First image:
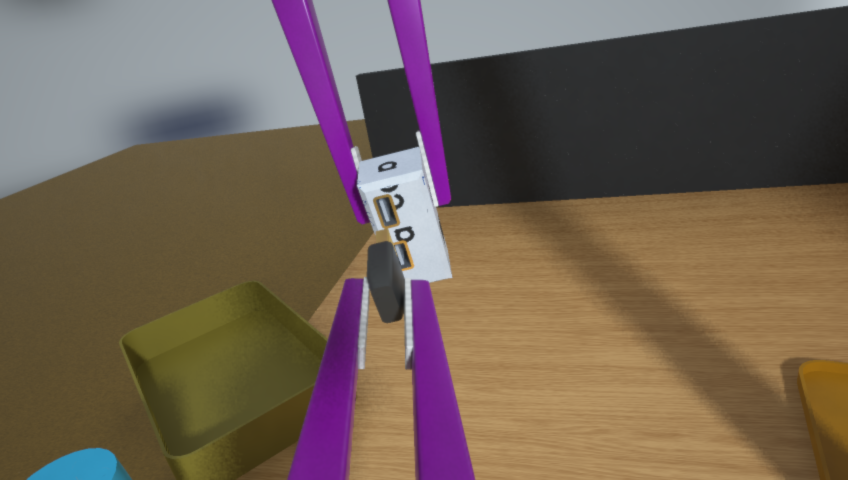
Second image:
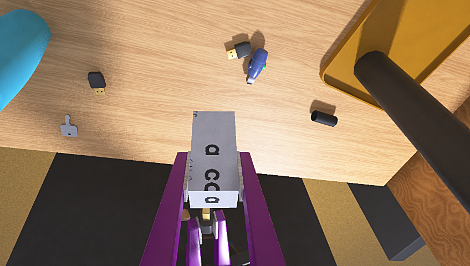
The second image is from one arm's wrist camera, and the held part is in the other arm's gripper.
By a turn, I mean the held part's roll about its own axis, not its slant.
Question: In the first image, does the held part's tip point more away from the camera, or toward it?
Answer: Away

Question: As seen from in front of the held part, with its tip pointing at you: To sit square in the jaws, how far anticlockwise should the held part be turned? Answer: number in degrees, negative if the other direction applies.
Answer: 17
